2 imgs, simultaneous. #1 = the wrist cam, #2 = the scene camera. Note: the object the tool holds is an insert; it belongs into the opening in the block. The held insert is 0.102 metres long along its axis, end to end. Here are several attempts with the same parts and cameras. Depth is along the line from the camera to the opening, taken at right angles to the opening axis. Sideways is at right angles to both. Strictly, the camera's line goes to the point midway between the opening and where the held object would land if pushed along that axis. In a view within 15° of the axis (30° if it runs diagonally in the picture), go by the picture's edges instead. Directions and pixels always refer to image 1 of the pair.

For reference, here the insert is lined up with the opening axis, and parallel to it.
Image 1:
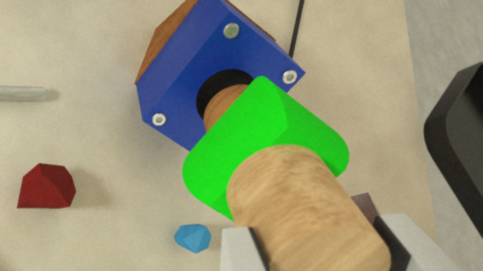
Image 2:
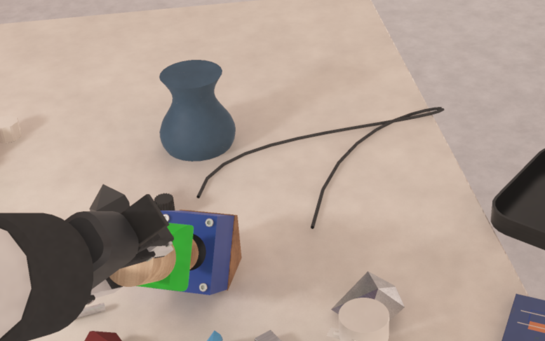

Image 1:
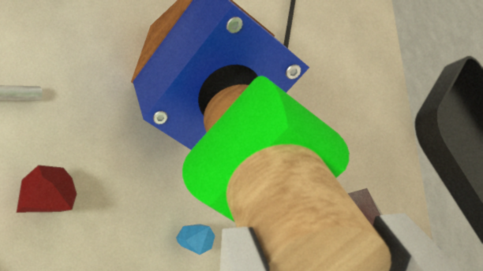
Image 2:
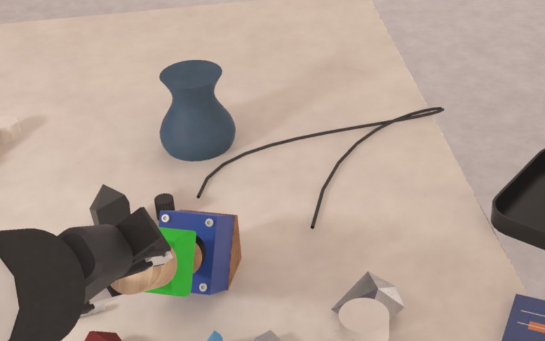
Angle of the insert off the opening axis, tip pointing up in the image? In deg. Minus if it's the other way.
0
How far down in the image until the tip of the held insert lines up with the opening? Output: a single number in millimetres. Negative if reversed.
-4
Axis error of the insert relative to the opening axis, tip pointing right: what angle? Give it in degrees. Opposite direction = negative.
2
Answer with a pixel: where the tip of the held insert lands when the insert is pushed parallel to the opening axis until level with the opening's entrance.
[228, 103]
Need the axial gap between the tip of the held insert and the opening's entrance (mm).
12 mm
